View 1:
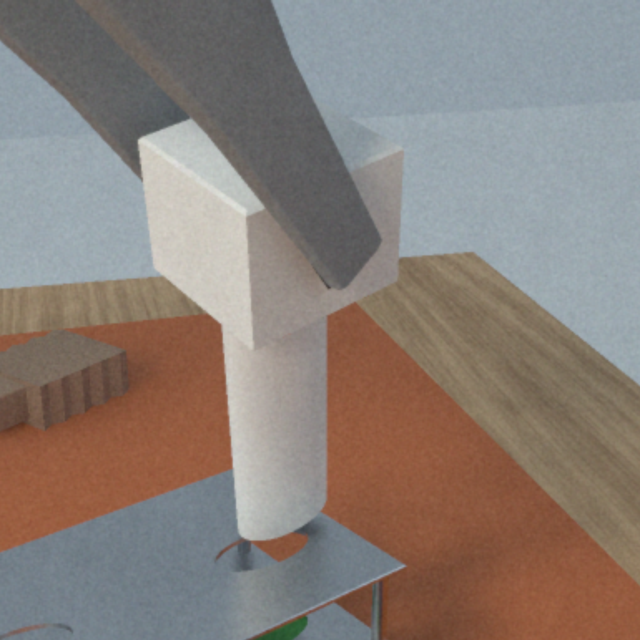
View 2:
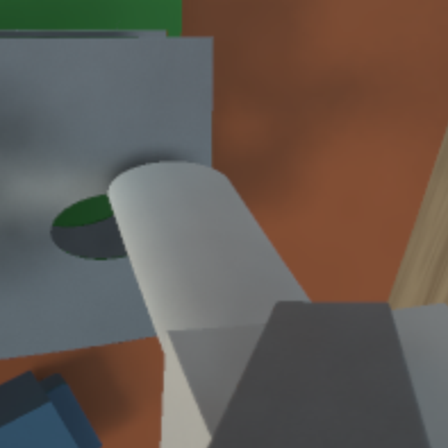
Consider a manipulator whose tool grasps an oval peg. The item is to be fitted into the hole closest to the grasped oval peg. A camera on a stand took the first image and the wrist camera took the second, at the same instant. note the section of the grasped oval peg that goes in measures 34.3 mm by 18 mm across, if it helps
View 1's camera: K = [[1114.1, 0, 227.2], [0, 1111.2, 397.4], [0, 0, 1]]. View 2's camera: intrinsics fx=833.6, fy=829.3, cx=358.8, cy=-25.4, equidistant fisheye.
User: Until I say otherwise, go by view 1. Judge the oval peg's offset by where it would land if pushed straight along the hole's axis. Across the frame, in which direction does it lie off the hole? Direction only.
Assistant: right
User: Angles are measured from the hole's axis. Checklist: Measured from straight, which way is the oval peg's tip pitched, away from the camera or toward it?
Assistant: The tip is pitched 17° away from the camera.
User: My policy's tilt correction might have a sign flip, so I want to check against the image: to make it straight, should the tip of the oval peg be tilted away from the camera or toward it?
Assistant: The tip should be tilted toward the camera.
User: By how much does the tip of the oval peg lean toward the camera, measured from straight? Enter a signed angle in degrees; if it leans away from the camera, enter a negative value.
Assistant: -17°
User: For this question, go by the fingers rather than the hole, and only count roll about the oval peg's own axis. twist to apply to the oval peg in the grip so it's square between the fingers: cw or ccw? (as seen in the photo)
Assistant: ccw
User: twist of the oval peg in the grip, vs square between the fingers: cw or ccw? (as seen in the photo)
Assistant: cw
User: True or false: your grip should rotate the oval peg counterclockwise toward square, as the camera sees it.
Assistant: True
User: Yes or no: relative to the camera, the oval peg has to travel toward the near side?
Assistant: Yes
